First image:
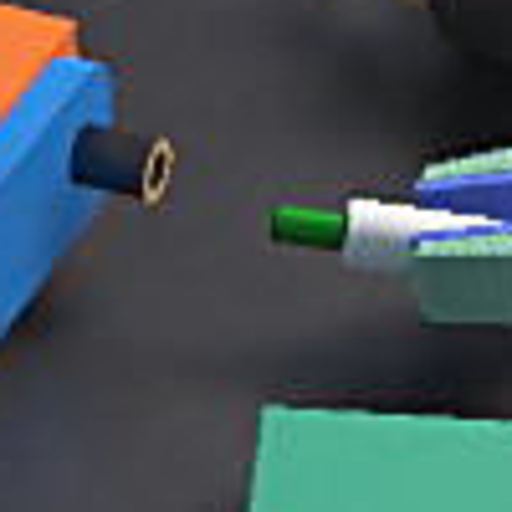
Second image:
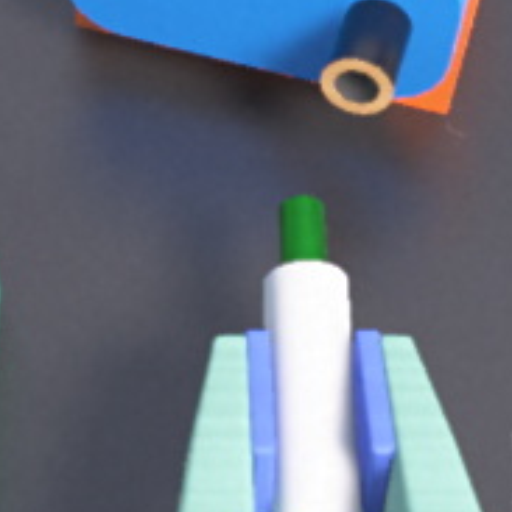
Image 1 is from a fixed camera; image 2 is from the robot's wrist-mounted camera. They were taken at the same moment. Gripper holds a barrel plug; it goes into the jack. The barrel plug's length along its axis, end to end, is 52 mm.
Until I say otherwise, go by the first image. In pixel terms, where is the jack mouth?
(157, 171)

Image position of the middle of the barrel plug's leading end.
(271, 222)

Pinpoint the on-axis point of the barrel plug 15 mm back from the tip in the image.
(374, 237)

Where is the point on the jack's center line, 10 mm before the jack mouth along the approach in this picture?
(220, 187)

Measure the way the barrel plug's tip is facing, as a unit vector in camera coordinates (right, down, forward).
[-0.99, -0.15, 0.02]

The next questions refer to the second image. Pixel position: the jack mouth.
(356, 87)

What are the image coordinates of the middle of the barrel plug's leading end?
(300, 203)

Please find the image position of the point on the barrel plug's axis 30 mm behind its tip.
(312, 434)

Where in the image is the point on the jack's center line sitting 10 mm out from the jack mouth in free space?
(337, 143)

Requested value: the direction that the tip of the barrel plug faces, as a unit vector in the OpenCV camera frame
[0.00, -0.87, 0.50]

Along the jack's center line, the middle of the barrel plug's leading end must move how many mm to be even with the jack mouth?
18.8 mm

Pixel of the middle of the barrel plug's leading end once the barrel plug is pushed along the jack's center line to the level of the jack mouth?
(338, 95)

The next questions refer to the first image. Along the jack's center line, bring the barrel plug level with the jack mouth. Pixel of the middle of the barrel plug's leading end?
(151, 192)

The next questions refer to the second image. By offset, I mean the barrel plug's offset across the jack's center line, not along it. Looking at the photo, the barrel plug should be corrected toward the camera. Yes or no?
Yes

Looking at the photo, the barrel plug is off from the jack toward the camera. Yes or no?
No

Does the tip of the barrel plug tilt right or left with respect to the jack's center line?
Left

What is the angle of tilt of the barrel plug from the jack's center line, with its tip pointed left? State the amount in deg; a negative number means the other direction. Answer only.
18

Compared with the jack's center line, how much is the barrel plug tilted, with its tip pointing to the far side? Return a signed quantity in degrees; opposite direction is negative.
-4

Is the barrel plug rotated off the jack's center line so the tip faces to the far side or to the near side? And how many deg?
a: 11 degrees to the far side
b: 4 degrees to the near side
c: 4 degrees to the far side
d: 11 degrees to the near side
b

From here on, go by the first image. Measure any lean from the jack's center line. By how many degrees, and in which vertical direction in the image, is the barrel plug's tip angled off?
6° down

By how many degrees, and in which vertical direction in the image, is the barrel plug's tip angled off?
6° down

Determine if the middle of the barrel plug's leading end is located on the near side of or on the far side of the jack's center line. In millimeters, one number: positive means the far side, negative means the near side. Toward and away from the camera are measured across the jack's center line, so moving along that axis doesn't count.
-0.4
